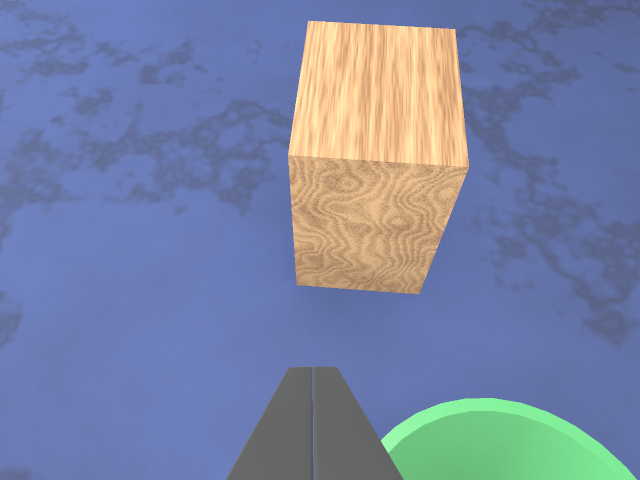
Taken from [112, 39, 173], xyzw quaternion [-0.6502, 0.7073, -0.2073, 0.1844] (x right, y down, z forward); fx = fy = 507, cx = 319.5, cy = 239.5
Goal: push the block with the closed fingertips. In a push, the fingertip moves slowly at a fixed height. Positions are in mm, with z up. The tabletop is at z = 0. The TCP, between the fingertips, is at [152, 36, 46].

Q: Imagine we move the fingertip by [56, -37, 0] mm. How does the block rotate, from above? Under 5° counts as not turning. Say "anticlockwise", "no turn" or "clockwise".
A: anticlockwise

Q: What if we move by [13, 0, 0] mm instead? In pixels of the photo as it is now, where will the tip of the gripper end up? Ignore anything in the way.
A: [309, 326]

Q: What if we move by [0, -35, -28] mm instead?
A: [428, 392]

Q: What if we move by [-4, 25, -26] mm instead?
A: [229, 422]
